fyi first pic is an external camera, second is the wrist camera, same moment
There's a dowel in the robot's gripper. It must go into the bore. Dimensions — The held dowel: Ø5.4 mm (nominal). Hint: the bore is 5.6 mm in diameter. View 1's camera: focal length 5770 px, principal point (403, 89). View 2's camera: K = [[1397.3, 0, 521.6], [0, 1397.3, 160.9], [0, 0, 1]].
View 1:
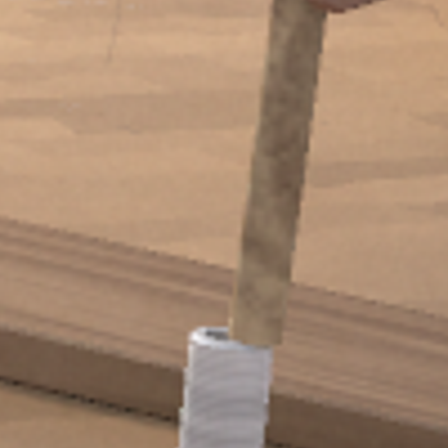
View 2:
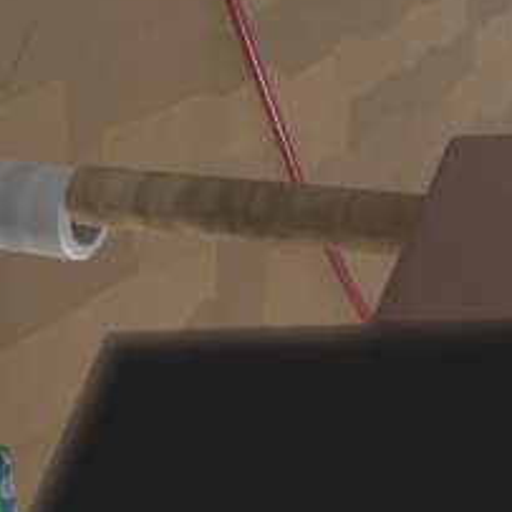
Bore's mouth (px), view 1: (232, 335)
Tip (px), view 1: (254, 338)
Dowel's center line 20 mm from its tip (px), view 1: (281, 141)
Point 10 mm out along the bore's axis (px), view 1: (243, 237)
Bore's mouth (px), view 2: (88, 215)
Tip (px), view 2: (84, 194)
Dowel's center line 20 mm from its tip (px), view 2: (285, 213)
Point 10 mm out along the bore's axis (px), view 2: (185, 229)
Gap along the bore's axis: 0.3 mm
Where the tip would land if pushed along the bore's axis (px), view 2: (81, 194)
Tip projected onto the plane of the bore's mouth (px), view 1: (254, 341)
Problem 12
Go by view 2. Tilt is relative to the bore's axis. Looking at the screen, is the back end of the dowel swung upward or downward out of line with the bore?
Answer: upward
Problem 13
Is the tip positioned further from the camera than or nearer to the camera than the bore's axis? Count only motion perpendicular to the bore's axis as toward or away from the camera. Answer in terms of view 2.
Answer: Nearer
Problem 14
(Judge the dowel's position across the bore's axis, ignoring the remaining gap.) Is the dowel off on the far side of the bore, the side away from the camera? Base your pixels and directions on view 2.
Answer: No
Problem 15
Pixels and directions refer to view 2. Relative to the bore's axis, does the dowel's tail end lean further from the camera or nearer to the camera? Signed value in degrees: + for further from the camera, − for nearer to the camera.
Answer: -1
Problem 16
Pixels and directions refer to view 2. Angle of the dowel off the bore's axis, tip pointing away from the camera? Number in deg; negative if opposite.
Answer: 1
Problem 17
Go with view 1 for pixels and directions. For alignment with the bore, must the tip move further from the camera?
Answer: Yes
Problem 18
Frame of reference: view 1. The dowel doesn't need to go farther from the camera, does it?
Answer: Yes, it does.
